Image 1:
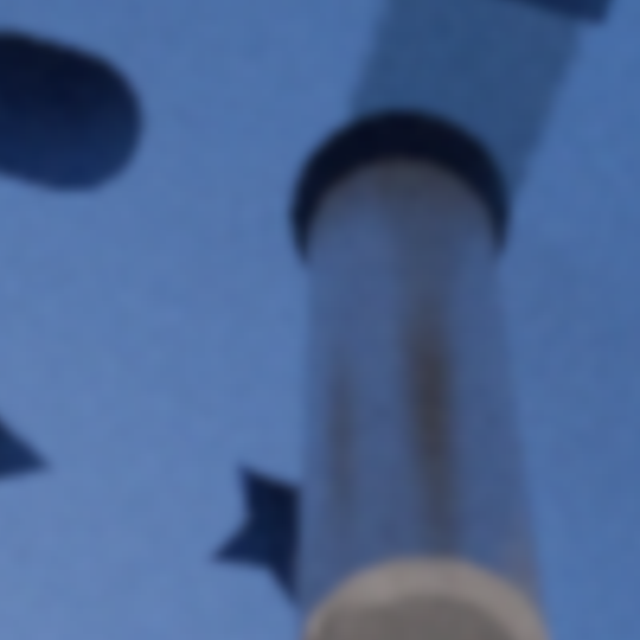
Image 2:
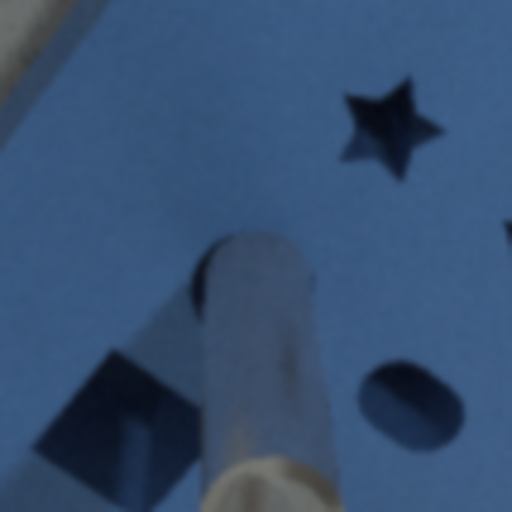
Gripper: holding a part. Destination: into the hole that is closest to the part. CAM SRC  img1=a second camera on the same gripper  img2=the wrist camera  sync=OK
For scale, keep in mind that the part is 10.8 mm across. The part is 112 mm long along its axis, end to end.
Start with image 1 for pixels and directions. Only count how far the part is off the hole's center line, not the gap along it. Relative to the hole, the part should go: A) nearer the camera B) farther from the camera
A
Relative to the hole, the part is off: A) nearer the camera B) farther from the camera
B
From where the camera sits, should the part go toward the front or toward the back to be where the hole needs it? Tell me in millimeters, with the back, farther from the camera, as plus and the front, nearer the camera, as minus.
-1.7 mm
